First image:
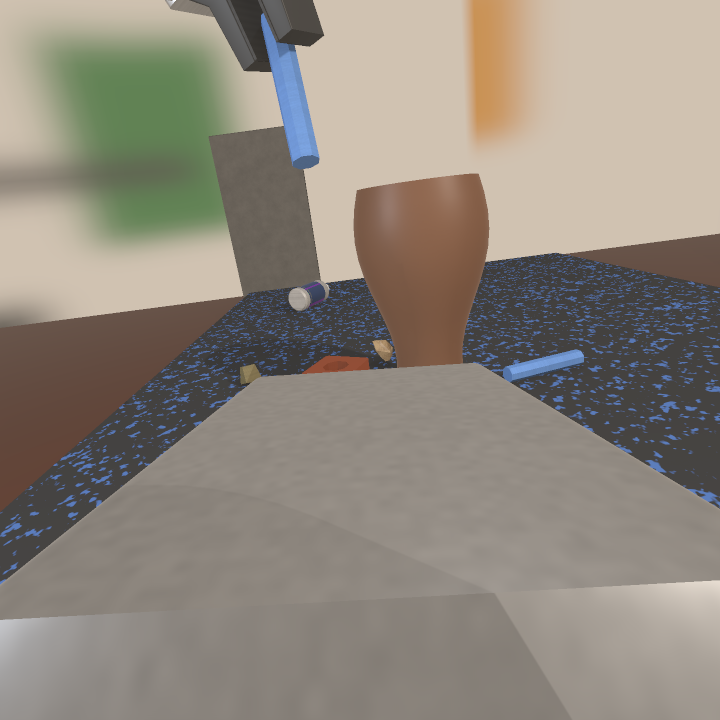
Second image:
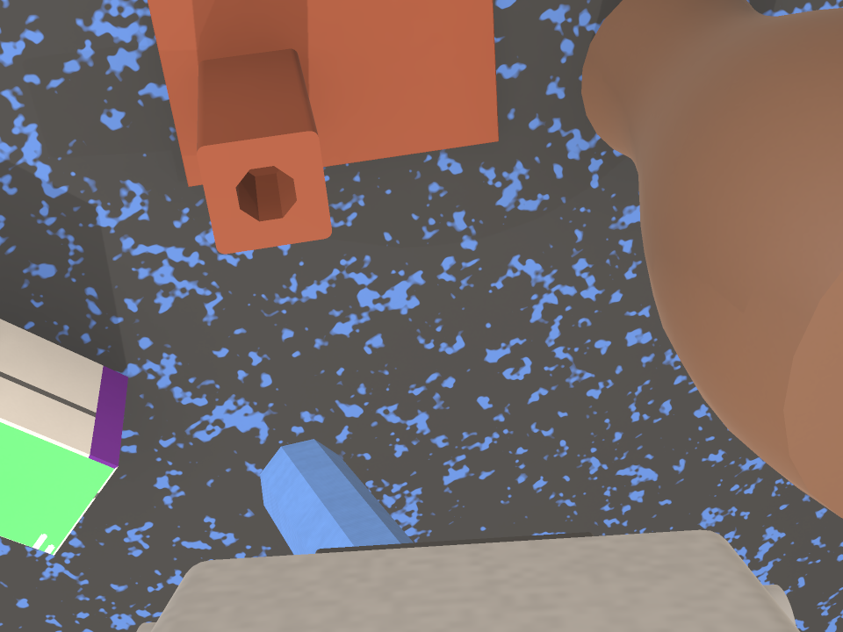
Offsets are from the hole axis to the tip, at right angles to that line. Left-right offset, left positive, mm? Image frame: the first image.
-0.7 mm
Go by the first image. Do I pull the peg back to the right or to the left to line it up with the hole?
left
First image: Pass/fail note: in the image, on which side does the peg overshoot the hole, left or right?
Right
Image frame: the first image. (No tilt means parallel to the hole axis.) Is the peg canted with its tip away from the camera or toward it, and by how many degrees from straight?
Tip toward the camera, 19°
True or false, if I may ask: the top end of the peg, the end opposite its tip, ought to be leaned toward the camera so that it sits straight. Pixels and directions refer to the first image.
True
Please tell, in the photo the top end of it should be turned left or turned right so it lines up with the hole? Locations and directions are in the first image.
right
